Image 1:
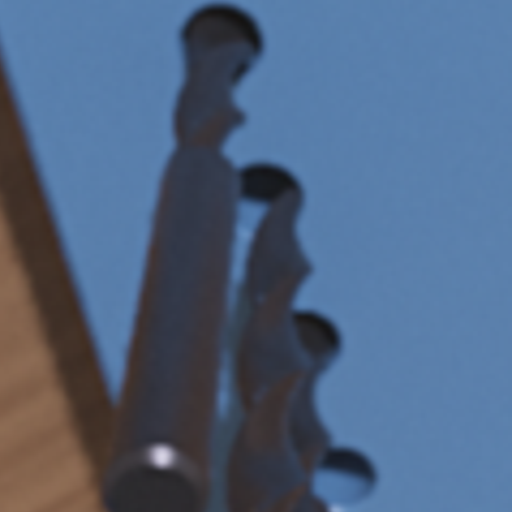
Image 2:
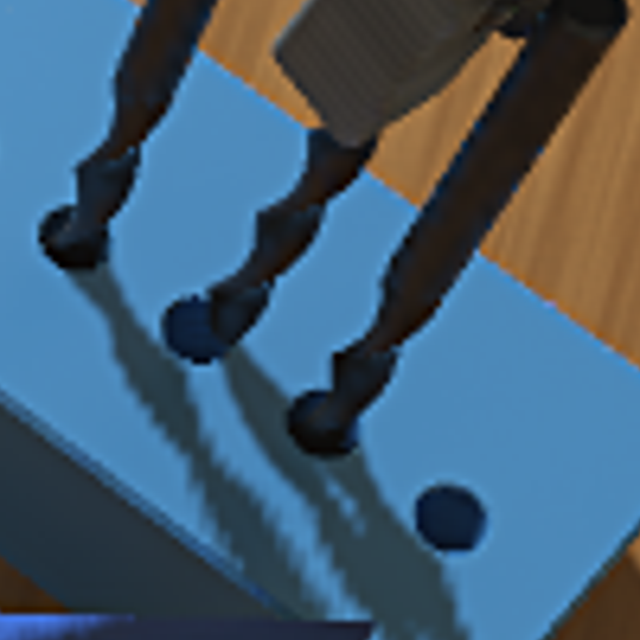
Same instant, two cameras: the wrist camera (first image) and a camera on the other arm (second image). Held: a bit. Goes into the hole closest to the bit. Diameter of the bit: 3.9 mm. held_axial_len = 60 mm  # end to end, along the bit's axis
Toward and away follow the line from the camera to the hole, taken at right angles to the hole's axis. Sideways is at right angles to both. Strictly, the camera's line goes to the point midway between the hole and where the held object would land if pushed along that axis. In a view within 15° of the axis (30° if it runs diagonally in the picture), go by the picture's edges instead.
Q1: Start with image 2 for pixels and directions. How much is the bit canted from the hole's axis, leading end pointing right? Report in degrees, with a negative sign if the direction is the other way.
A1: -3

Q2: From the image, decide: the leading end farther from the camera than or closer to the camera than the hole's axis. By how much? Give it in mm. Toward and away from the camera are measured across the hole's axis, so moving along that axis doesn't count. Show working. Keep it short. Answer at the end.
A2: Image 2: leading end at (221, 320), hole at (199, 330)
Image 1: leading end at (283, 214), hole at (263, 201)
Let g be the gap along the axis, d the offset away from image 2's camera, and s the offset to the right in image 2
s ≈ 0.9 mm
In image 2 it looks 1.2 mm out along the axis: 0.54 g + 0.84 d = 1.2
In image 1 it looks 0.7 mm out along the axis: 0.43 g - 0.45 d + 0.78 s = 0.7
Solving: g = 0.9 mm, d = 0.9 mm
Answer: 0.9 mm farther
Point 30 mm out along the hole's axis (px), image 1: (240, 489)
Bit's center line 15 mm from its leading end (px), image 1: (274, 357)
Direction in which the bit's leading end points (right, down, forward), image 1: [0.02, -0.51, 0.86]
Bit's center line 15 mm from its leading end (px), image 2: (298, 206)
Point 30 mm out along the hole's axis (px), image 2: (343, 61)
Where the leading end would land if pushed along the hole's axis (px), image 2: (218, 326)
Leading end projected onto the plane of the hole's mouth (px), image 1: (283, 208)
